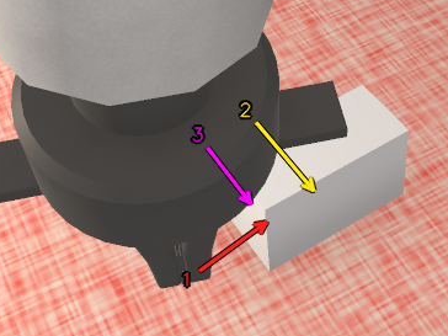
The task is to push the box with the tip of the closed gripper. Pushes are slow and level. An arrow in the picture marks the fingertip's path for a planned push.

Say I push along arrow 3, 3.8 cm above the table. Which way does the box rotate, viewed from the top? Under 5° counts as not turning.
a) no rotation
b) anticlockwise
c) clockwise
b

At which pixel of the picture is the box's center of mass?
(317, 176)

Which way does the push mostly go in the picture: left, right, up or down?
down
